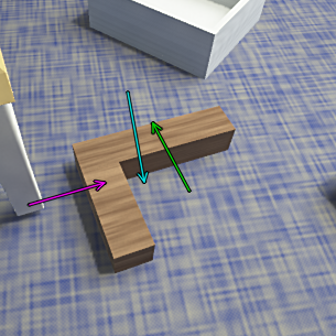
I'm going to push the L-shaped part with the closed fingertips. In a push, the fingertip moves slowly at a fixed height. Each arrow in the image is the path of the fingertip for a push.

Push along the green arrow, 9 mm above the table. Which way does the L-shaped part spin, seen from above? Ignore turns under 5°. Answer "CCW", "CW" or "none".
CCW
